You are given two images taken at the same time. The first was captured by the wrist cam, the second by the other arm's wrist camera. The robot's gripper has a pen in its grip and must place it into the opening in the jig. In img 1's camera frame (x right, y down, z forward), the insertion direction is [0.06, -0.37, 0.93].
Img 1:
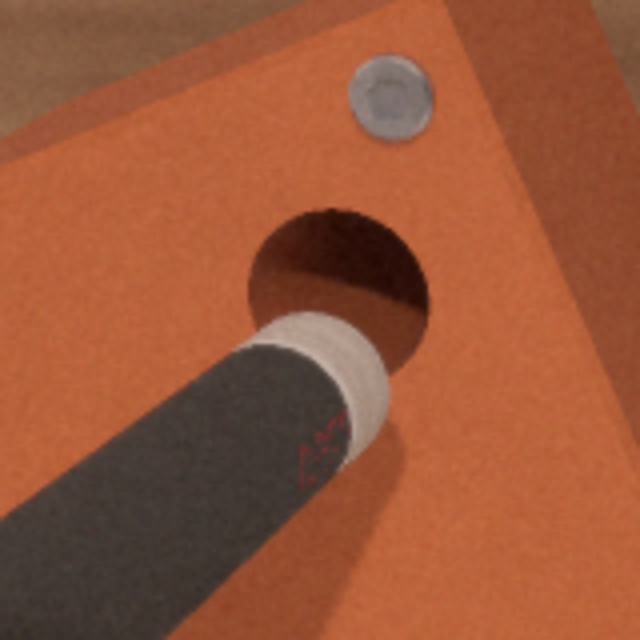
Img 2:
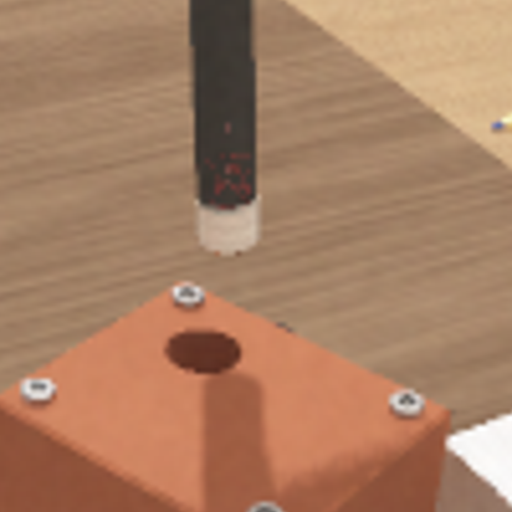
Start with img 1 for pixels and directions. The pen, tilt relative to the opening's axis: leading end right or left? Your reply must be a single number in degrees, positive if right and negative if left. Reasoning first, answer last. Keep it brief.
Leading end at [319, 383]
30 mm back along its center line: [141, 532]
If it were straight, that would be at [192, 547]
The difference has a component of 50.5 px left
At about 19.28 px/mm, that's 50.5 / 19.28 = 2.6 mm
Its tail end leans asin(2.6 / 30) = 5° that way, so its leading end points right
Final answer: 5
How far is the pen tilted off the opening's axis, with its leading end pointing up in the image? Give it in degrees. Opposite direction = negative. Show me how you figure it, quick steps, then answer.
Leading end at [319, 383]
30 mm back along its center line: [141, 532]
If it were straight, that would be at [192, 547]
The difference has a component of 13.4 px up in the image
At about 18.5 px/mm, that's 13.4 / 18.5 = 0.7 mm
Its tail end leans asin(0.7 / 30) = 1° that way, so its leading end points down in the image
Final answer: -1
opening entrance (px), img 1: [338, 299]
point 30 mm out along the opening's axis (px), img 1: [230, 427]
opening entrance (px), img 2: [203, 350]
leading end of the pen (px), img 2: [228, 241]
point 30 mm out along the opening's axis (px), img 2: [214, 193]
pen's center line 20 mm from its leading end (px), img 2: [225, 131]
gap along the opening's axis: 20.4 mm
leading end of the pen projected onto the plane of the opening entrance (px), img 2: [220, 346]
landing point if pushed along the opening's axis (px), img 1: [383, 301]
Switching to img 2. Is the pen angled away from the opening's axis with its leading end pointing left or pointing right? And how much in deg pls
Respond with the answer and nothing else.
5° right
